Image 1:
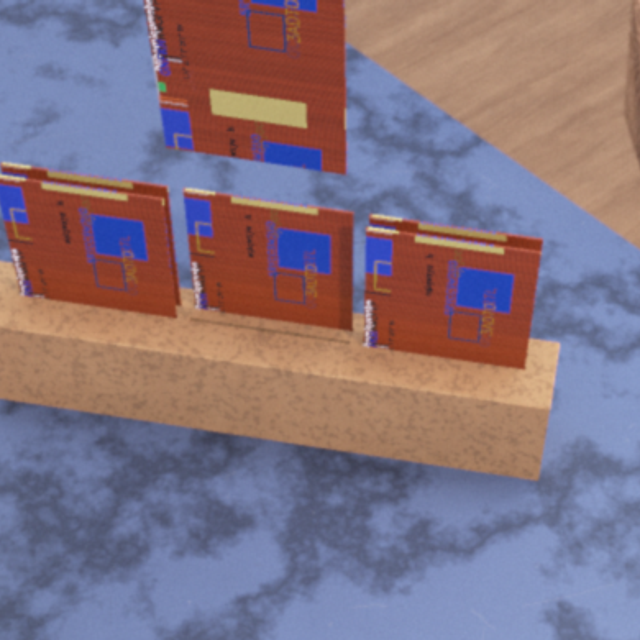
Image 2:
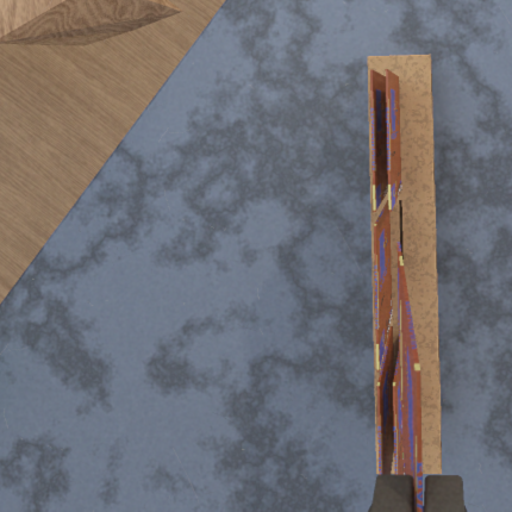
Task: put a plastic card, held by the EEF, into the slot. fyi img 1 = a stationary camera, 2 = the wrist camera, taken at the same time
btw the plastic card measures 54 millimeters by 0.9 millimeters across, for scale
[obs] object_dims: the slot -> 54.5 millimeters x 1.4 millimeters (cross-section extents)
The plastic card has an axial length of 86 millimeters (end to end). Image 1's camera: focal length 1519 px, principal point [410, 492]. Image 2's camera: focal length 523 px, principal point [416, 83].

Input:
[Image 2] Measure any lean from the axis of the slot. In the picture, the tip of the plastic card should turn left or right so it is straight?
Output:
right
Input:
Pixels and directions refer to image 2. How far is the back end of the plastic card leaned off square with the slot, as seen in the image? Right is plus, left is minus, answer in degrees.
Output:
6.4°
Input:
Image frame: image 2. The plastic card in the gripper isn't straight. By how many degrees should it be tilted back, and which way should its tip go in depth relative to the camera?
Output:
2.1°, tip toward the camera
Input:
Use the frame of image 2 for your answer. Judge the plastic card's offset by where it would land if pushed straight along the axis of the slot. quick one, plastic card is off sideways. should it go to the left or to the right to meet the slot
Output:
to the left
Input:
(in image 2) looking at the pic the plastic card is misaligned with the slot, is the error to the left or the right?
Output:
to the right
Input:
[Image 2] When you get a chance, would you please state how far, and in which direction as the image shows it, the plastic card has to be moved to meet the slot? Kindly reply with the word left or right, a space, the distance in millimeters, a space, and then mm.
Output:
left 4.8 mm
